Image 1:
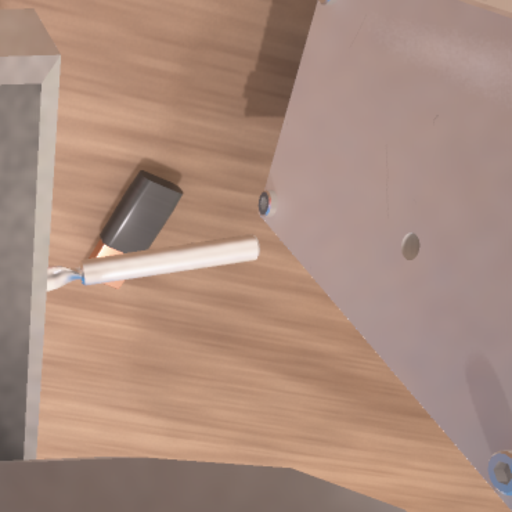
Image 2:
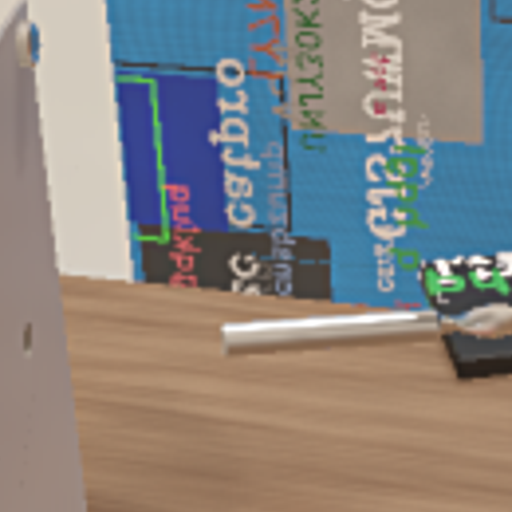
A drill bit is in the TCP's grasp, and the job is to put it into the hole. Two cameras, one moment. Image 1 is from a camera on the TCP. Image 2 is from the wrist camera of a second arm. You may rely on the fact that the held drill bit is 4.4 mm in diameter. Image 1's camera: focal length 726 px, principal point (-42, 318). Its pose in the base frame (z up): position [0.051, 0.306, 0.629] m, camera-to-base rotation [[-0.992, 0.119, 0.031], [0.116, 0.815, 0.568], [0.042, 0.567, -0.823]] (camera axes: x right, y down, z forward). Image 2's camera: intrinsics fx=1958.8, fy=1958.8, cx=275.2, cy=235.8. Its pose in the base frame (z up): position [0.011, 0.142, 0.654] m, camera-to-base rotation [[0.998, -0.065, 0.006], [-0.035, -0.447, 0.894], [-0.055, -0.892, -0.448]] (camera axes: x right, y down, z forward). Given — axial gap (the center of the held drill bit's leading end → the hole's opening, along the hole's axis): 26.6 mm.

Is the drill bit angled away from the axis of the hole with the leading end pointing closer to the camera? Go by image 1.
yes

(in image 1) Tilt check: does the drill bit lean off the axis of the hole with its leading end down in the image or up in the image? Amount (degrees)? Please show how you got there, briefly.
Leading end at (256, 246)
30 mm back along its center line: (76, 273)
If it were straight, that would be at (78, 247)
The difference has a component of 27.1 px down in the image
At about 5.98 px/mm, that's 27.1 / 5.98 = 4.5 mm
Its tail end leans asin(4.5 / 30) = 9° that way, so its leading end points up in the image
So: up, 9 deg

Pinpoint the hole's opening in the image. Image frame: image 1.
(410, 246)

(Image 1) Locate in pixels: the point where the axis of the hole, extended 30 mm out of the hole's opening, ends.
(236, 246)

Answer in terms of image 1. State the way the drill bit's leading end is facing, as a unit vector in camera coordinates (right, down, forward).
[0.99, -0.15, -0.08]

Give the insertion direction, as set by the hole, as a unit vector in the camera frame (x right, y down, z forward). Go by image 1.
[1.00, -0.01, 0.05]

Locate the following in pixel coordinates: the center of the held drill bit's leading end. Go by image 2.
(222, 340)

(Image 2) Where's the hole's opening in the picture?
(28, 340)

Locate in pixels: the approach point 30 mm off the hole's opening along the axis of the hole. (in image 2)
(247, 340)

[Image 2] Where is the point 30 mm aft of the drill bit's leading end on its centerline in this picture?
(443, 325)

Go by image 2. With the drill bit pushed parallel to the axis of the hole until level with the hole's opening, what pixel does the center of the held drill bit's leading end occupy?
(28, 340)

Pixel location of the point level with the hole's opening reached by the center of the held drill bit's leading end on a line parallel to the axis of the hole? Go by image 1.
(410, 246)
